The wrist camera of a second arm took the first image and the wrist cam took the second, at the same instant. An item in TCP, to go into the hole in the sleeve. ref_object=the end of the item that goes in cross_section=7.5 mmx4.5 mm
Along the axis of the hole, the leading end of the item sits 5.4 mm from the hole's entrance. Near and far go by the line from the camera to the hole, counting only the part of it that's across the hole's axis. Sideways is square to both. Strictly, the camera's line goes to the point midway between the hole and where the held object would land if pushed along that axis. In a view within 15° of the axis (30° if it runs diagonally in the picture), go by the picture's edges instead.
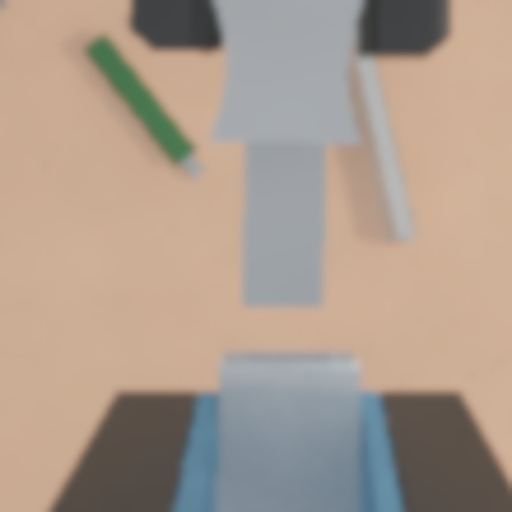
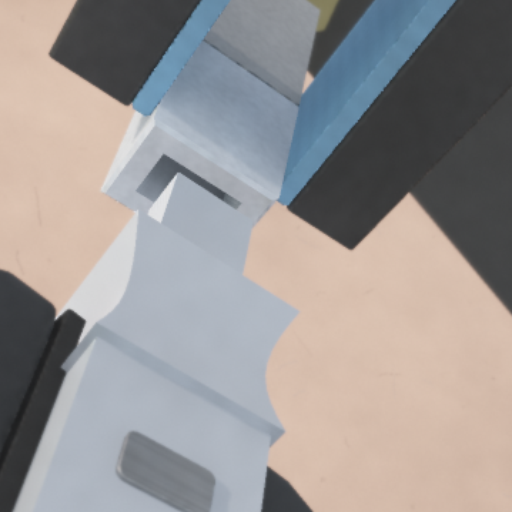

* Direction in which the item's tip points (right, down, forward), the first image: [-0.02, 1.00, 0.01]
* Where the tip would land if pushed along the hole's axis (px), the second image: (213, 178)
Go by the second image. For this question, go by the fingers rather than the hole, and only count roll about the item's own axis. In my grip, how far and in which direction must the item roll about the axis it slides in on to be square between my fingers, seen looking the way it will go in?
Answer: 9° clockwise
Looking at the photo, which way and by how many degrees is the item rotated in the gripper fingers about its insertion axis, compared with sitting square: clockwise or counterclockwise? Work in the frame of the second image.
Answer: counterclockwise, 9°
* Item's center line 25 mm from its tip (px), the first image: (288, 32)
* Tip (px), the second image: (202, 213)
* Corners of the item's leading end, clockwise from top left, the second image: (178, 170), (253, 220), (224, 254), (150, 207)
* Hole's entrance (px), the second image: (188, 197)
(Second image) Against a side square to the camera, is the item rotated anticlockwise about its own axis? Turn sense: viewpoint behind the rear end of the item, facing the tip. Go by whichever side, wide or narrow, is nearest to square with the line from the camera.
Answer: No
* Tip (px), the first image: (282, 302)
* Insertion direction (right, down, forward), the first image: [0.00, 1.00, -0.09]
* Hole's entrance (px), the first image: (289, 357)
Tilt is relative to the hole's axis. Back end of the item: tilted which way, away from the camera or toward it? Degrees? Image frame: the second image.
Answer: Toward the camera, 6°
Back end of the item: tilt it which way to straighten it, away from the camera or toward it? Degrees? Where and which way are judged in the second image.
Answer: Away from the camera, 6°
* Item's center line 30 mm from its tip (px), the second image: (134, 458)
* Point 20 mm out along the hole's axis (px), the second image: (139, 347)
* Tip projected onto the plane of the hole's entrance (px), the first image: (282, 361)
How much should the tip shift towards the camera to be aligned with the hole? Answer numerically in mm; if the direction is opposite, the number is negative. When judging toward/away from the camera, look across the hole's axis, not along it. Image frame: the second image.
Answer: -3
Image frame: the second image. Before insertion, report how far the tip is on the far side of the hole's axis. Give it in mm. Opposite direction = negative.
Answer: -3
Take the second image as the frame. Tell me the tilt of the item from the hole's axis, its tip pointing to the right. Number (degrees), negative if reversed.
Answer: -1
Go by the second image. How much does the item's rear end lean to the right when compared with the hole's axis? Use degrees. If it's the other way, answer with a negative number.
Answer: 1
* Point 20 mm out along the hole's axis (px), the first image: (290, 144)
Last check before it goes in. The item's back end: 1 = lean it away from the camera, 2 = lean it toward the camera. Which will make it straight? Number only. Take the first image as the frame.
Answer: 1
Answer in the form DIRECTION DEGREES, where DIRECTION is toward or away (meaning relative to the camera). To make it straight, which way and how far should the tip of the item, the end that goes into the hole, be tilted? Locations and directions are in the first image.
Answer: toward 6
